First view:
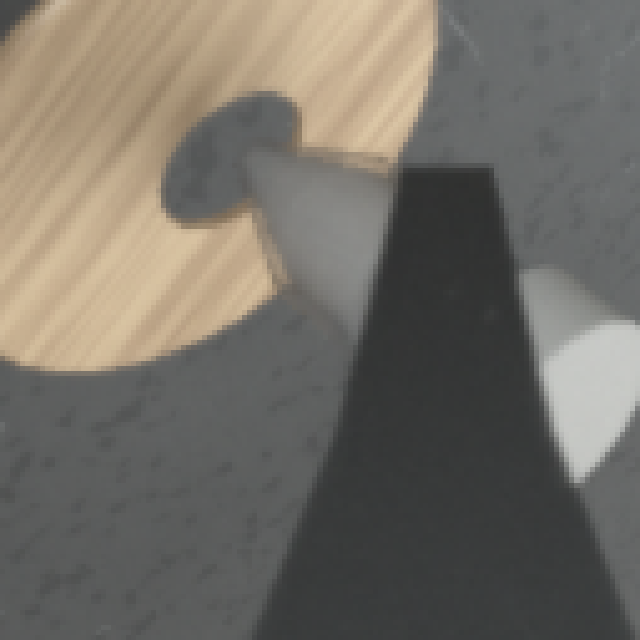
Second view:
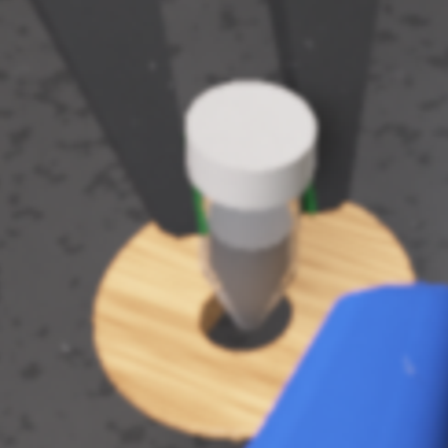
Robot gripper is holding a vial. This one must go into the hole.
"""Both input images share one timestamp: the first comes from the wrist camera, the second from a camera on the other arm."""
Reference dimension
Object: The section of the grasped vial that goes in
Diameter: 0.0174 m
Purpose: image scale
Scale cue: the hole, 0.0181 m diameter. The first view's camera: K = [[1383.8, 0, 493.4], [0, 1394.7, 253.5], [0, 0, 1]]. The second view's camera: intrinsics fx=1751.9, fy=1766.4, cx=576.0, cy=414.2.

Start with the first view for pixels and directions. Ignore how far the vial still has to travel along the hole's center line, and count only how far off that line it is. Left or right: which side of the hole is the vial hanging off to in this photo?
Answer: right

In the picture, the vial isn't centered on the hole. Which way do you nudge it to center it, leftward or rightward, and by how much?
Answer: Leftward, 2 mm

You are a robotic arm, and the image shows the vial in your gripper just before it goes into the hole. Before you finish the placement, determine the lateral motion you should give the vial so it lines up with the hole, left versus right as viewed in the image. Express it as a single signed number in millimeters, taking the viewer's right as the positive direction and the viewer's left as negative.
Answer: -2 mm

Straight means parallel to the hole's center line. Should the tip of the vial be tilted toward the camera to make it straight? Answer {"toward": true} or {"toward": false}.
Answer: {"toward": true}

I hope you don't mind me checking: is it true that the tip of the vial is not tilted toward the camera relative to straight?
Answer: Yes

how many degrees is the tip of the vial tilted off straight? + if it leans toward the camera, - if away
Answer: -7°

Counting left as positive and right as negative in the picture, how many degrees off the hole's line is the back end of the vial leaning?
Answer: -5°
